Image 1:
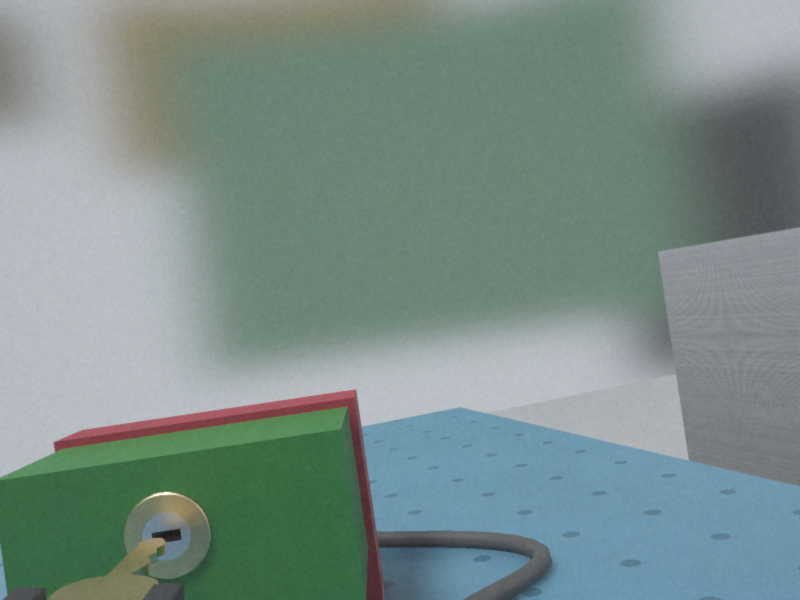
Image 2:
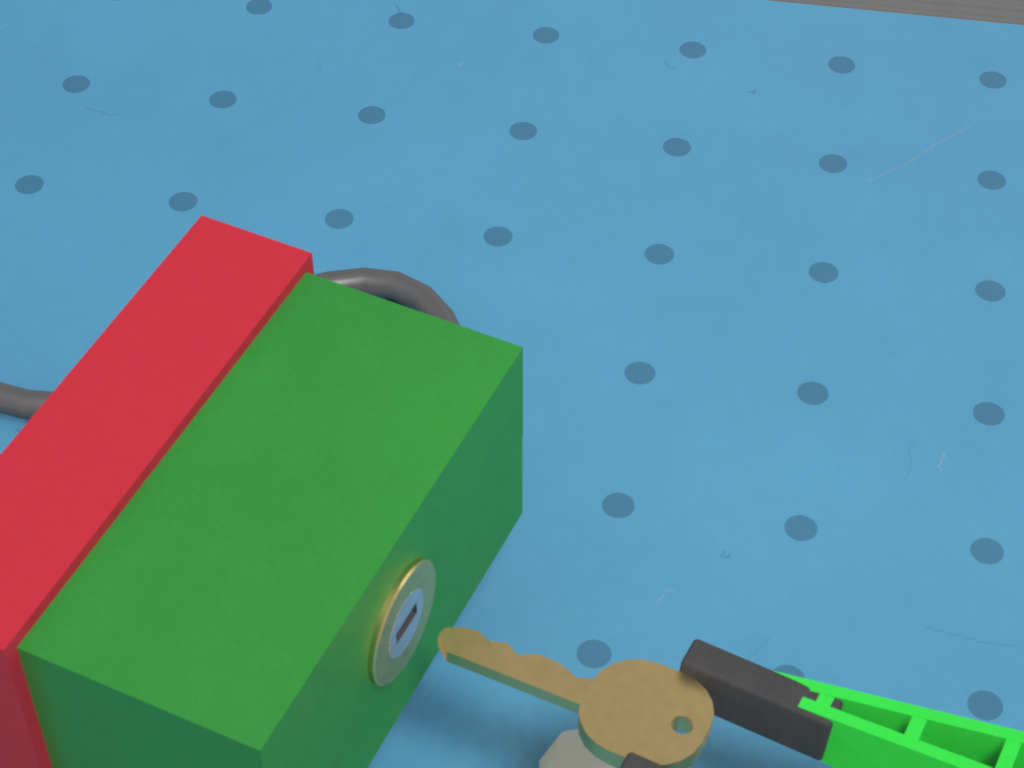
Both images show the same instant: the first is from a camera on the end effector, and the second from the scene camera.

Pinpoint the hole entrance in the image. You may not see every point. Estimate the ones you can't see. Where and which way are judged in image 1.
(166, 536)
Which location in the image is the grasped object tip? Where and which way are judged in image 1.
(157, 542)
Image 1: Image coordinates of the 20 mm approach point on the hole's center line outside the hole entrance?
(144, 561)
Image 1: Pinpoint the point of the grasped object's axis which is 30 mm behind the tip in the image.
(119, 584)
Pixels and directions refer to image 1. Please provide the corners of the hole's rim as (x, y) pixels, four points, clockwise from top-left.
(151, 532), (180, 528), (181, 539), (153, 544)
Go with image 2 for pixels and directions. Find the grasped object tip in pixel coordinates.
(440, 636)
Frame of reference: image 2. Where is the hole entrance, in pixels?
(406, 623)
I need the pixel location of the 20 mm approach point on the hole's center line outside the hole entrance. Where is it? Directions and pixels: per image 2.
(505, 662)
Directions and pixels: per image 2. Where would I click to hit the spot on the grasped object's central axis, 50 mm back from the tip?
(696, 737)
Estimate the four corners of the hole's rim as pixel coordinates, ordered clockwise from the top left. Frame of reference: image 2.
(416, 601), (416, 612), (396, 645), (395, 634)
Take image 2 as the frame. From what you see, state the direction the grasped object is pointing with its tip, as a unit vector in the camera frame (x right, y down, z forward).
[-0.90, -0.32, 0.29]
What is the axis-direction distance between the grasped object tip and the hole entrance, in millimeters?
7.2 mm
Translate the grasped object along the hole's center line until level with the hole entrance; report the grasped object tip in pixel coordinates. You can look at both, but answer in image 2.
(405, 622)
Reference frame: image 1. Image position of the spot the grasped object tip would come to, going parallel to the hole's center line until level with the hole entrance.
(165, 534)
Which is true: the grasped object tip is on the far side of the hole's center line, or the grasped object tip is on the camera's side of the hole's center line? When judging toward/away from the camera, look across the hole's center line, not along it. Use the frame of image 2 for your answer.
Camera's side
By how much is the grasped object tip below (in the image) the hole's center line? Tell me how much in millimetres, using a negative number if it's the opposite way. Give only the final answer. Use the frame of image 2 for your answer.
-0.1
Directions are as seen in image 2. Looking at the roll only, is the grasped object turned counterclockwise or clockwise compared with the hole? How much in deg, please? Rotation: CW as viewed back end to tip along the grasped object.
Clockwise, 7.1°
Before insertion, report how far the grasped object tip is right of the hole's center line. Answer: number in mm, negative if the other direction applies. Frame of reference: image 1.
-0.4
